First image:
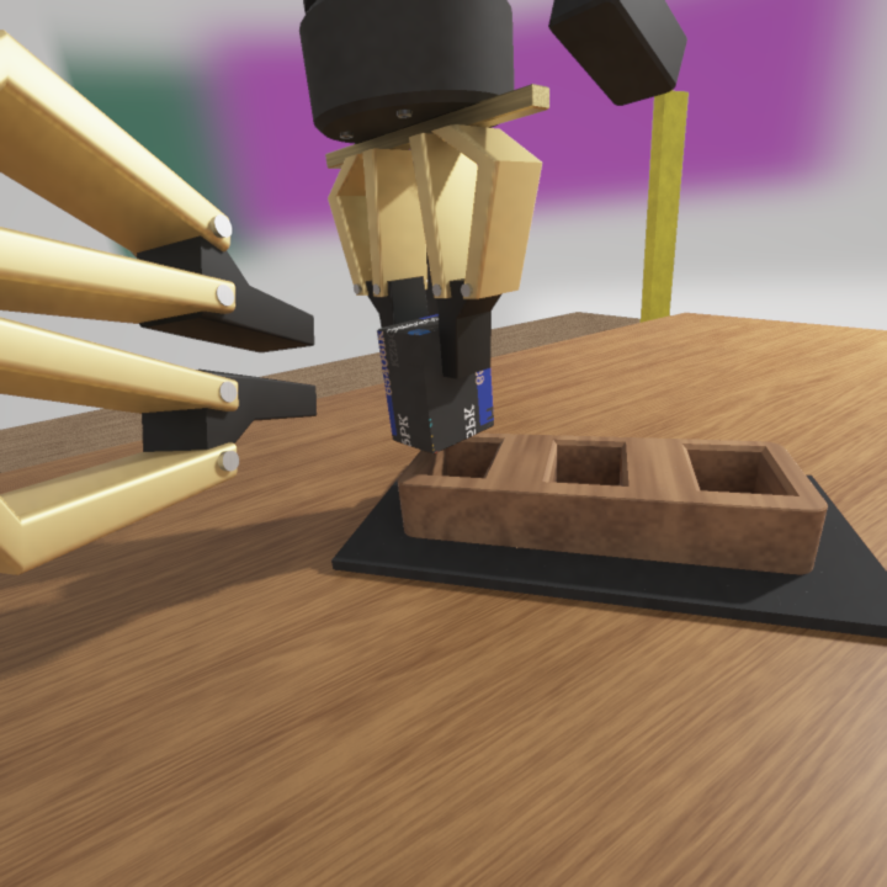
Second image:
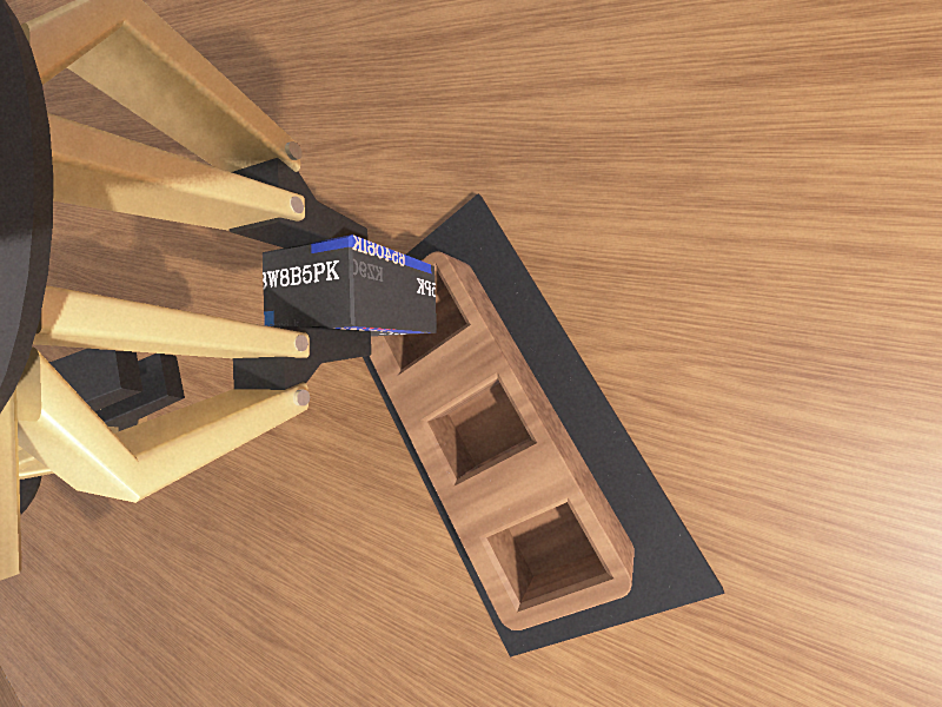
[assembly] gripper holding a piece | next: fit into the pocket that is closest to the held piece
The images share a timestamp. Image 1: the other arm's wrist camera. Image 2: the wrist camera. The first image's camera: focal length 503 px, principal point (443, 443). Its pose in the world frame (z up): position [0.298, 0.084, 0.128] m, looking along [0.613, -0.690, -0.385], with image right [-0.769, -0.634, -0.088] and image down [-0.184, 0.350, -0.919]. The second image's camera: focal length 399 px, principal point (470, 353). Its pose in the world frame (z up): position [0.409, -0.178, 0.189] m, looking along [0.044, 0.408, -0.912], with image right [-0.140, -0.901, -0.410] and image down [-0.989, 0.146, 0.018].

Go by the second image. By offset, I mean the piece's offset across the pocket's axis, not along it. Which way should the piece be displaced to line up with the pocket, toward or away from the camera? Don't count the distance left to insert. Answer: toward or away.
toward
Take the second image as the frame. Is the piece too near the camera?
No
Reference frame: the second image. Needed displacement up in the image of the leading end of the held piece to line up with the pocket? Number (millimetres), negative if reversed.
-6.6
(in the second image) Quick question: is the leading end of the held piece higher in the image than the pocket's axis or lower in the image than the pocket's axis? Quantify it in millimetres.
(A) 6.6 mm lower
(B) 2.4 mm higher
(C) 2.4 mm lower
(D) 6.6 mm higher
D
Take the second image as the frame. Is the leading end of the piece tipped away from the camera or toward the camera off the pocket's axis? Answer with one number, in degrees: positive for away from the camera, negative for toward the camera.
0
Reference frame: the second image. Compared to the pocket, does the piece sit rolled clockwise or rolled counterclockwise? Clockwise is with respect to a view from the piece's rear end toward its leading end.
Clockwise
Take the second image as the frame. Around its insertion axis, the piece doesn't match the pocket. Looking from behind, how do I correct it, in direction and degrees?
Counter-clockwise by 29°
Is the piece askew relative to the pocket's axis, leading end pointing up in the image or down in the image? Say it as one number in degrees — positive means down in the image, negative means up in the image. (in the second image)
0
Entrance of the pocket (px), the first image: (461, 454)
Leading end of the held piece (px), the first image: (444, 434)
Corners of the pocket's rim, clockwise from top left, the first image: (444, 437), (500, 439), (482, 476), (417, 472)
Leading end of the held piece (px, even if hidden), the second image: (397, 303)
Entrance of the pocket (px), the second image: (416, 320)
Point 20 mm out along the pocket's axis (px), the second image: (390, 318)
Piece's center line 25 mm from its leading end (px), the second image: (359, 296)
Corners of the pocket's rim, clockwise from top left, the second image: (372, 318), (434, 268), (465, 323), (398, 370)
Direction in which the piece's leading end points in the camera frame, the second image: [0.42, -0.01, 0.91]
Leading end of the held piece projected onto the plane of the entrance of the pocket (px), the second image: (409, 305)
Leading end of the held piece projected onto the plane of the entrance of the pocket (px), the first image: (445, 453)
